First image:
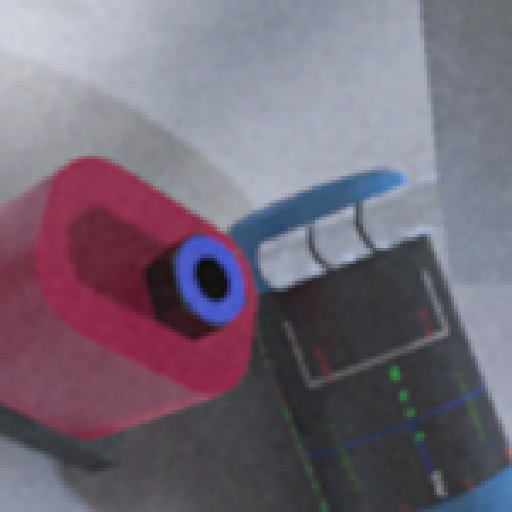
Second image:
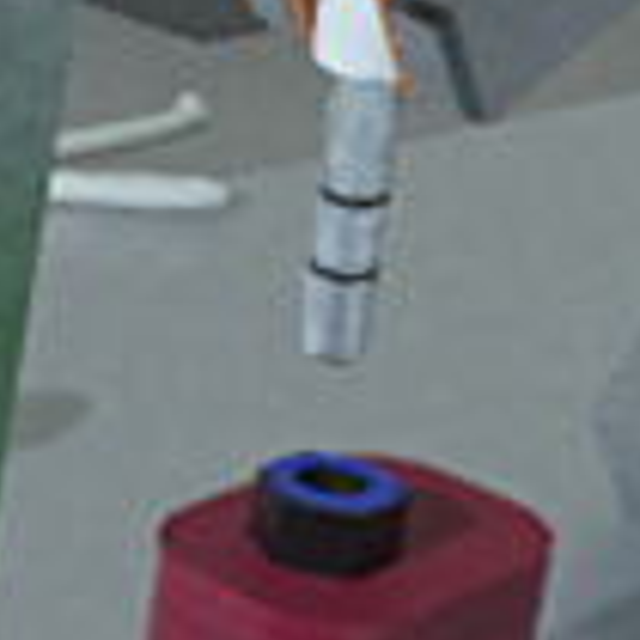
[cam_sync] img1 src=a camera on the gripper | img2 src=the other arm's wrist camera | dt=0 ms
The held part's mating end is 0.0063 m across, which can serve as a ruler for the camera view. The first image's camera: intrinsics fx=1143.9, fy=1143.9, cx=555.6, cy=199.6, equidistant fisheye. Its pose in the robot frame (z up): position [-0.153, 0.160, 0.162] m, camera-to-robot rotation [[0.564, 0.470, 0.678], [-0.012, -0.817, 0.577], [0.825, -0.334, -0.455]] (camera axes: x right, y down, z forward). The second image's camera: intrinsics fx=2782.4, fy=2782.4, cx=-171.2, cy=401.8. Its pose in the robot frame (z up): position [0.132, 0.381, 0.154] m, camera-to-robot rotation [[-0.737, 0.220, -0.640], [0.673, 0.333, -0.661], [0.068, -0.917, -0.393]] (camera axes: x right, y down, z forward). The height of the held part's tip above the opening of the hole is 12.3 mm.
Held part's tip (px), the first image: (267, 267)
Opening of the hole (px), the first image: (212, 279)
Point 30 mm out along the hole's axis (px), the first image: (367, 209)
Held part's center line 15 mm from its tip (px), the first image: (358, 230)
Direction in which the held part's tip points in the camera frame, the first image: [-0.89, 0.34, 0.32]
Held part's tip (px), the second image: (331, 351)
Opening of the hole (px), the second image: (333, 480)
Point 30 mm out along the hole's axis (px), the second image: (379, 178)
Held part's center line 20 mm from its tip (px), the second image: (359, 158)
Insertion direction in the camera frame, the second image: [-0.07, 0.92, 0.39]
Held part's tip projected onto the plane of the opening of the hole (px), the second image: (313, 471)
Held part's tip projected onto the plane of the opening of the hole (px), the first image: (208, 293)

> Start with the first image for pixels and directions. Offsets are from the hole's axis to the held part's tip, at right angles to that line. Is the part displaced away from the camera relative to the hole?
No

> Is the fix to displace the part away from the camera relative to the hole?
Yes

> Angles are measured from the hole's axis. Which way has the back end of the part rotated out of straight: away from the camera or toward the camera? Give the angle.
Away from the camera, 8°

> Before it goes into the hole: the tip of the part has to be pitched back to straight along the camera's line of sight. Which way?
Away from the lens

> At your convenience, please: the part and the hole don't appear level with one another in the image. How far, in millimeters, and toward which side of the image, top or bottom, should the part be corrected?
Toward the top, 1.7 mm

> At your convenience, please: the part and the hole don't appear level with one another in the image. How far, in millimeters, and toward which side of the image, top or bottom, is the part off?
Toward the bottom, 1.7 mm

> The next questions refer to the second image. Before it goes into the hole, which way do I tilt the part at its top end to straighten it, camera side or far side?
Far side

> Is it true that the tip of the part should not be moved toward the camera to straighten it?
No
